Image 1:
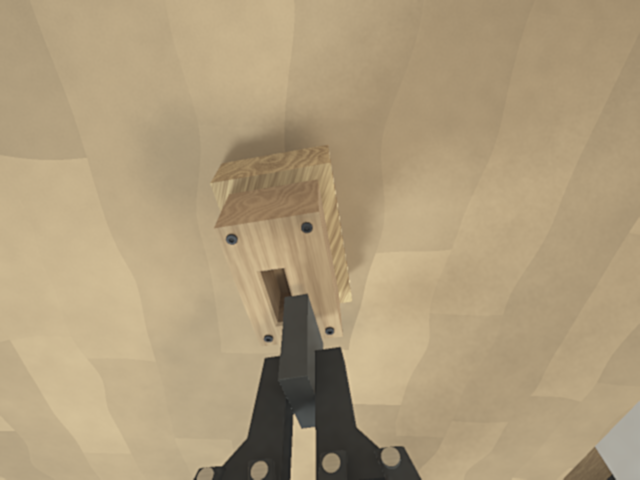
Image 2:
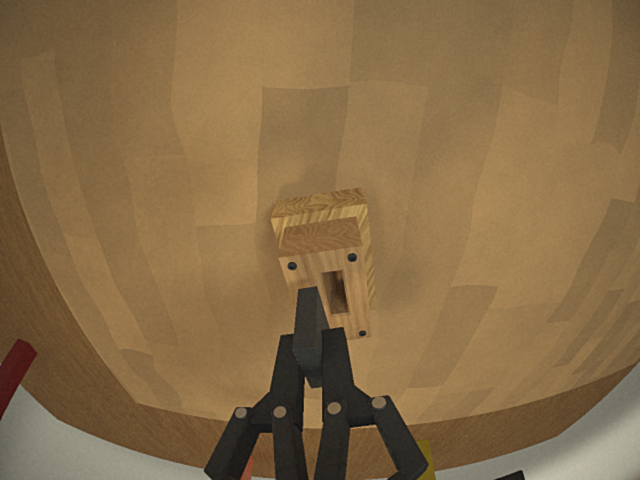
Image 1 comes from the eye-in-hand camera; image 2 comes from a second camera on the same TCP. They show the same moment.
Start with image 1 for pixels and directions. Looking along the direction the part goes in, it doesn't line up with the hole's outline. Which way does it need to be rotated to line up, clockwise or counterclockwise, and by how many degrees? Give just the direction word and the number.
clockwise 2.3
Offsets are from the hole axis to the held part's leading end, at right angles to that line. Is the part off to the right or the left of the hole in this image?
The right
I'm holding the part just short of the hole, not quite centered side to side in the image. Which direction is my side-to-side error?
Rightward.
